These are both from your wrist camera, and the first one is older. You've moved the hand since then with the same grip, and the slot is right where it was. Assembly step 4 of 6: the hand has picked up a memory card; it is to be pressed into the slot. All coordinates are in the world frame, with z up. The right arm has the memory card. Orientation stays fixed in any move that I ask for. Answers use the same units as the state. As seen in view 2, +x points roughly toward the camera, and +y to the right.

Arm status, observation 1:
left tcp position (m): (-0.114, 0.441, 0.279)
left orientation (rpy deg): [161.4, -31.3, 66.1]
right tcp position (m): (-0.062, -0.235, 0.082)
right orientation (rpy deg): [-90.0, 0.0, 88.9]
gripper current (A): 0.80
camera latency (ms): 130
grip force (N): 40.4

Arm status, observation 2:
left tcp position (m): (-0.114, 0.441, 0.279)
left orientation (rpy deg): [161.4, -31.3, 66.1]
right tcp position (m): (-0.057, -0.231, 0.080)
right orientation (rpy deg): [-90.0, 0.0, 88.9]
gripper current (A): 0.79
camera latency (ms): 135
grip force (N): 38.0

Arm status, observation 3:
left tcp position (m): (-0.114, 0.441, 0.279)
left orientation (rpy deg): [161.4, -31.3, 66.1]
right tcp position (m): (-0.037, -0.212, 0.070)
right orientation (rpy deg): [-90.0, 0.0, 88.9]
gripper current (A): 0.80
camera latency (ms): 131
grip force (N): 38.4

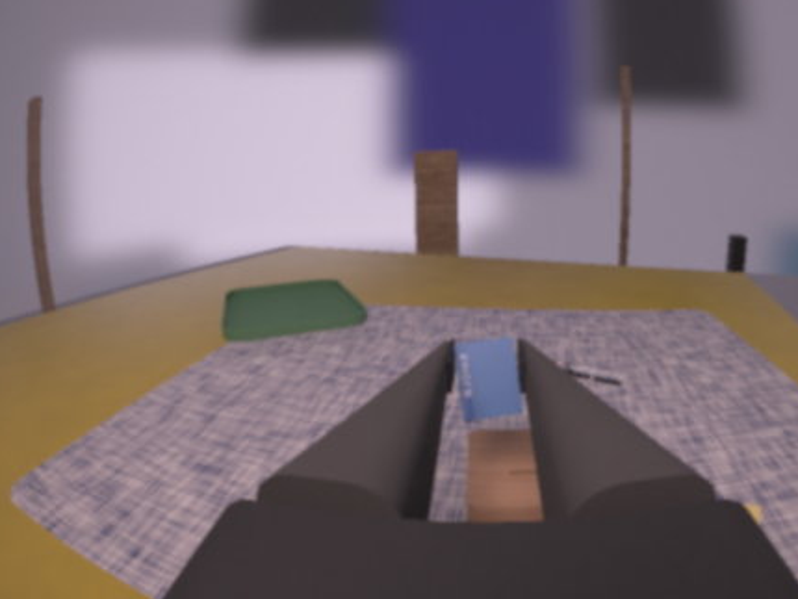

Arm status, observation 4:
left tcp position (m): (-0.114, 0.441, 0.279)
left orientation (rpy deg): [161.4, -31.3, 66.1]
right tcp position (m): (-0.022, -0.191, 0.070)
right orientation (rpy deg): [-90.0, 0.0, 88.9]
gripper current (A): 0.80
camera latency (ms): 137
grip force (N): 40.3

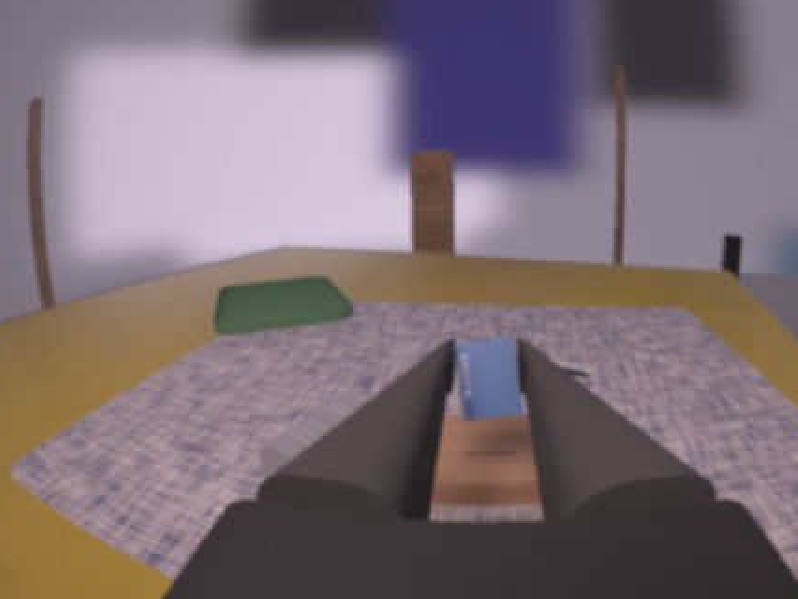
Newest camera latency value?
137 ms
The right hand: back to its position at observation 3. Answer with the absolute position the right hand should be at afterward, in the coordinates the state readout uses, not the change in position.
(-0.037, -0.212, 0.070)
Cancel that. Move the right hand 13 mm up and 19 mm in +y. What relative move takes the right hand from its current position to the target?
(0.000, 0.019, 0.013)
